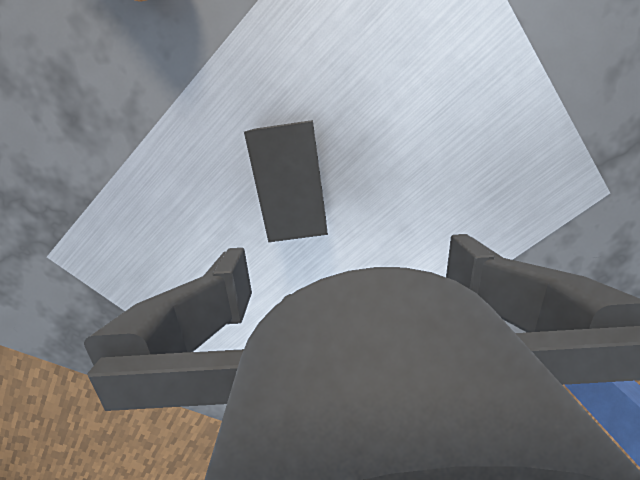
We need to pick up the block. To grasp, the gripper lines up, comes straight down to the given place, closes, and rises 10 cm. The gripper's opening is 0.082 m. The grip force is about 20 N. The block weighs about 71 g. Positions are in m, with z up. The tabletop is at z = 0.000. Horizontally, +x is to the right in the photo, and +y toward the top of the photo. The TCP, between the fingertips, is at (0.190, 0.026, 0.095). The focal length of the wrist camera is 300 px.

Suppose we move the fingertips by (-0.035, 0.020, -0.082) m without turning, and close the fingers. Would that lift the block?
Yes

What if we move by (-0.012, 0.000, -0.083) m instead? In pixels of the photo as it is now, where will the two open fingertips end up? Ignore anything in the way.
(255, 210) and (378, 202)

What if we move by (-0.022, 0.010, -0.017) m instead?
(204, 234) and (386, 223)

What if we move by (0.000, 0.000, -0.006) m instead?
(251, 263) and (441, 252)

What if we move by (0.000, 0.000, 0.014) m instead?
(240, 289) and (463, 275)

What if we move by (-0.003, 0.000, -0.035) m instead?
(255, 238) and (413, 228)

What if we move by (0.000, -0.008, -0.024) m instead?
(260, 261) and (424, 251)

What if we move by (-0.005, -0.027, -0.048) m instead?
(261, 270) and (398, 262)

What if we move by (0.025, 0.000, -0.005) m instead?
(308, 264) and (500, 253)
